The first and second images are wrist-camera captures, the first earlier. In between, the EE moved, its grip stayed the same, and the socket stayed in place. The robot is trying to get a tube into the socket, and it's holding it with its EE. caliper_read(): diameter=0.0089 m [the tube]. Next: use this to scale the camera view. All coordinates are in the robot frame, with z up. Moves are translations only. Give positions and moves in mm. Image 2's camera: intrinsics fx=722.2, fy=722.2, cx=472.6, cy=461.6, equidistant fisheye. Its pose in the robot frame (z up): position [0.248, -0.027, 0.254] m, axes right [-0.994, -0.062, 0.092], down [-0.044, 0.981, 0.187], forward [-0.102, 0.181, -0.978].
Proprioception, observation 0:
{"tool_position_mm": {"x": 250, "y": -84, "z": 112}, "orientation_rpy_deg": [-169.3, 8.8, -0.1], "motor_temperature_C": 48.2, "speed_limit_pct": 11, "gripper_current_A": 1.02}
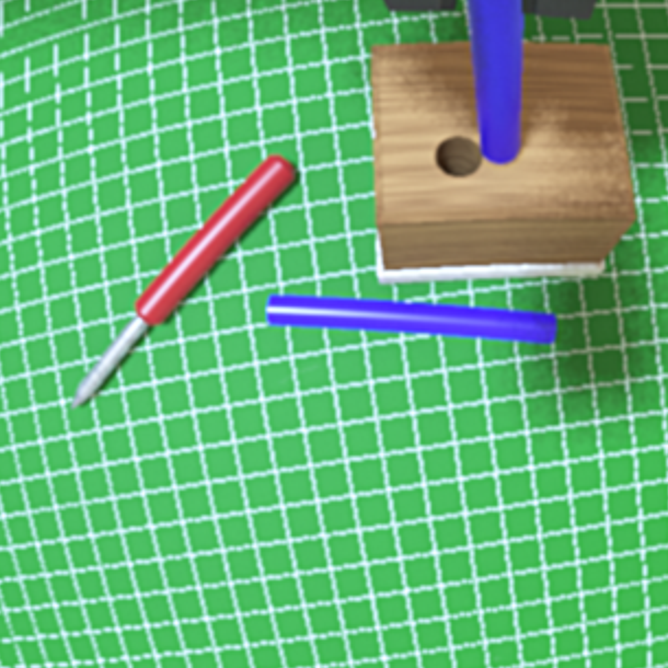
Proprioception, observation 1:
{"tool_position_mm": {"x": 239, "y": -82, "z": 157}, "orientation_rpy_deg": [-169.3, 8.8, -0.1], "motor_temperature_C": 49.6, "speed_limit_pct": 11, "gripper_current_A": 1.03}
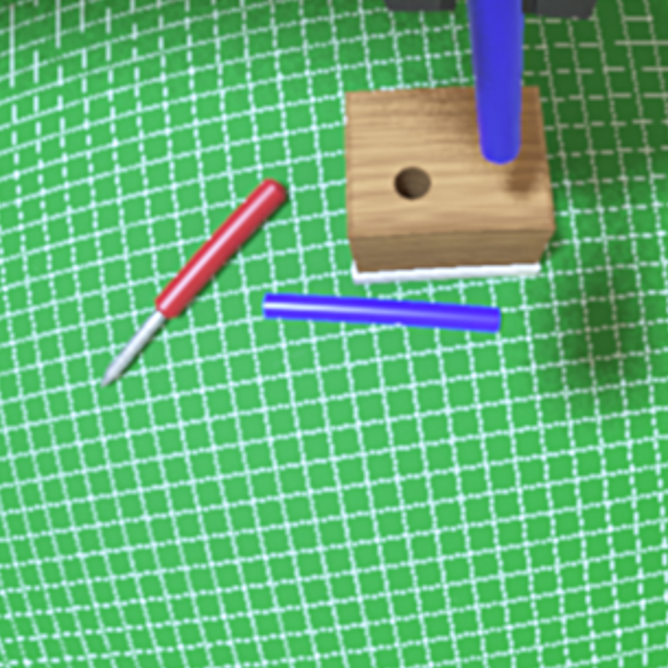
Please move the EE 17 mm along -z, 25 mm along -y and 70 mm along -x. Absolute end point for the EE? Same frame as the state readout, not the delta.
{"x": 169, "y": -107, "z": 140}

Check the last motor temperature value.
49.6 C
